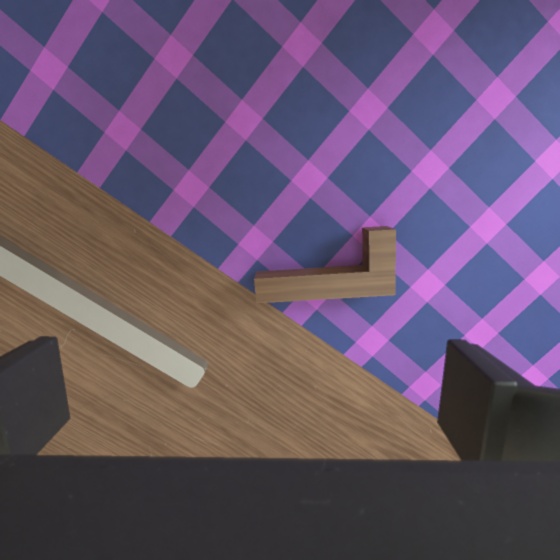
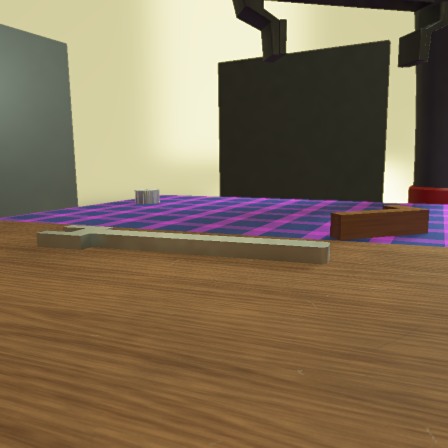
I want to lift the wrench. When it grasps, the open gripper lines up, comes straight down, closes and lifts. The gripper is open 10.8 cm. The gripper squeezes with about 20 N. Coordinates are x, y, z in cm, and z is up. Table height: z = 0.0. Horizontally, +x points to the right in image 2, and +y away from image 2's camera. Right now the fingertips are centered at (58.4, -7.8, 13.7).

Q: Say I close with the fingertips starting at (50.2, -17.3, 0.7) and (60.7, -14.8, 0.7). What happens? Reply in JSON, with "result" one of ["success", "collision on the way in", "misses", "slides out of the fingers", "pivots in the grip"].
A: {"result": "slides out of the fingers"}
